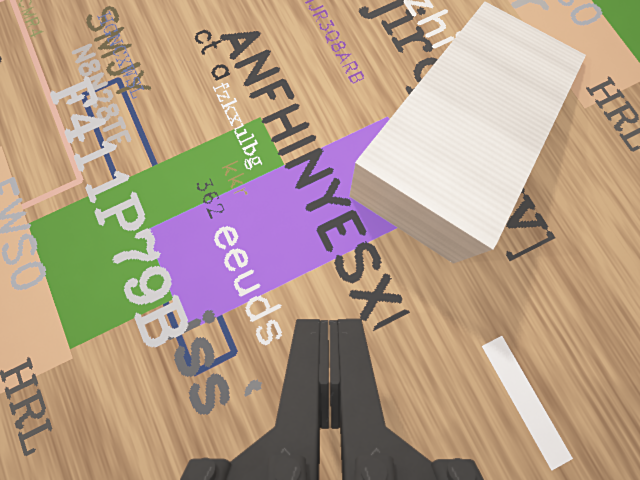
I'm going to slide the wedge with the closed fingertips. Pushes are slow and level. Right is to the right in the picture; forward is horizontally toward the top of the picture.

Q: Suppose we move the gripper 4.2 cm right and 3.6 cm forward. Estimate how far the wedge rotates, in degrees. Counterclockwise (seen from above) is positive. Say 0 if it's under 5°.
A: 12

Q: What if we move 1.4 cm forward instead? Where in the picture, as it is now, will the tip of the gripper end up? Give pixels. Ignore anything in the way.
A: (328, 294)
